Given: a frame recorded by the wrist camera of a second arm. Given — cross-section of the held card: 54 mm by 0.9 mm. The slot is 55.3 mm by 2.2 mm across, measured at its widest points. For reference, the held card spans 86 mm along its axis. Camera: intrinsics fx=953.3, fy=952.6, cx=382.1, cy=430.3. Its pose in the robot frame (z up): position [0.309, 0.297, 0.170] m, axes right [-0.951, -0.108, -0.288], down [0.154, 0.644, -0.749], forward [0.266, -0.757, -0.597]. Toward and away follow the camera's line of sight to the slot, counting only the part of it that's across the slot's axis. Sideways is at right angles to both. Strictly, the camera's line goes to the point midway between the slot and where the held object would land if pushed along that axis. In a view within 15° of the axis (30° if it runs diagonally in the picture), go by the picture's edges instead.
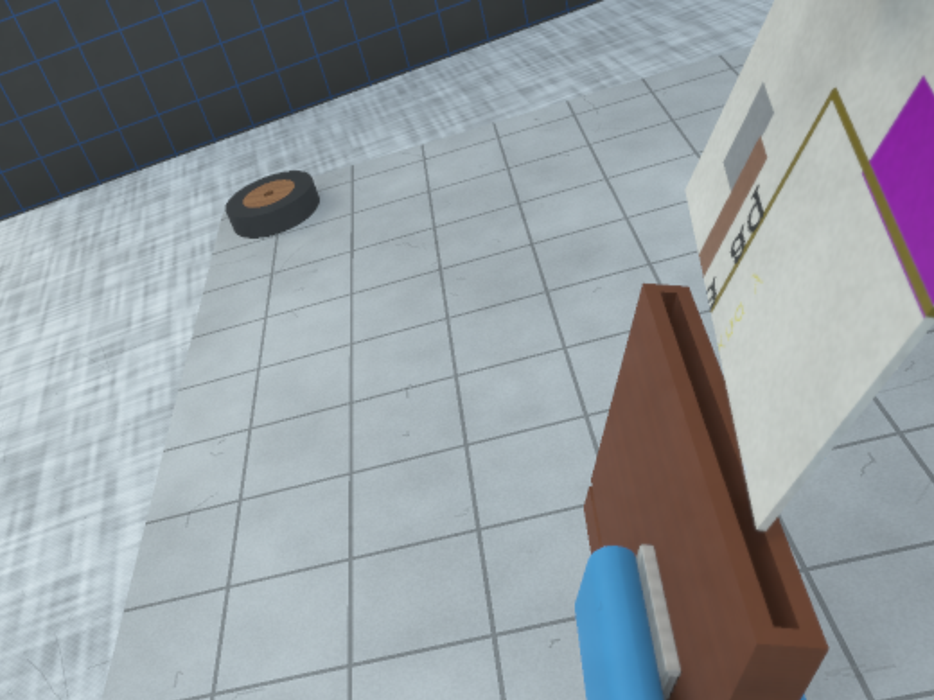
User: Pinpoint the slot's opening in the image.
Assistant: (715, 425)
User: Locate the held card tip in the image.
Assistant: (717, 333)
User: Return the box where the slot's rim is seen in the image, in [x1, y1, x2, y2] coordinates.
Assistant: [660, 292, 799, 627]
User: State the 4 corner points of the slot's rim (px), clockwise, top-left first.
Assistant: (660, 292), (677, 293), (799, 627), (773, 625)
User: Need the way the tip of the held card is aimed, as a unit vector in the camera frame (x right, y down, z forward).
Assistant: [-0.15, 0.64, 0.75]
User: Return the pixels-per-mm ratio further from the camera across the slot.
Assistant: 5.4
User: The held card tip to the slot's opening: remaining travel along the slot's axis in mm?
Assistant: 6 mm
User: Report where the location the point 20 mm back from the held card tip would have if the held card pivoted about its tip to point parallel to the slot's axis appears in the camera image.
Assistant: (775, 162)
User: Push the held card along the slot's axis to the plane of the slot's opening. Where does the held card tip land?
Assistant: (702, 379)
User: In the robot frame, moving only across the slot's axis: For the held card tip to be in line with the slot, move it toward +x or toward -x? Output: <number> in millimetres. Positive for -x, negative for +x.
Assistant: 0
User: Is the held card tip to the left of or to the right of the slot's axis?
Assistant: left
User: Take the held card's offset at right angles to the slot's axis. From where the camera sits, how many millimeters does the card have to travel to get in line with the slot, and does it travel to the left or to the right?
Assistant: 3 mm, to the right
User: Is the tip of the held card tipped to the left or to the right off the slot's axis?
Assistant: left
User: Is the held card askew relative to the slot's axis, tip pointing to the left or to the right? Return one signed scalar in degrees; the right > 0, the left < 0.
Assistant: -9.4
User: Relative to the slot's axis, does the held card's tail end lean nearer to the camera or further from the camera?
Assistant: nearer
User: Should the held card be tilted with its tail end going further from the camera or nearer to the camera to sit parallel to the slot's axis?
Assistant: further
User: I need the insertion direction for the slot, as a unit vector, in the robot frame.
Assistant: [0.34, 0.02, -0.94]
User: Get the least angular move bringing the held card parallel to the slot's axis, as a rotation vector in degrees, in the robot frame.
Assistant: [8, 7, 3]
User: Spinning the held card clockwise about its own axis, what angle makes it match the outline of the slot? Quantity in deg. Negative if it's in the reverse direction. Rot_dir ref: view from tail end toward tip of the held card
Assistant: -1.3
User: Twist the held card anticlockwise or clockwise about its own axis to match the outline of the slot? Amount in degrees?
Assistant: anticlockwise, 1.3°
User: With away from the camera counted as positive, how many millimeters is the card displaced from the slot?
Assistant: 8 mm
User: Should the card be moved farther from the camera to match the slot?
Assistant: No
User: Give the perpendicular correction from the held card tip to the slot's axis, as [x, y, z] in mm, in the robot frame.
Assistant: [-0.1, 8.5, 0.1]
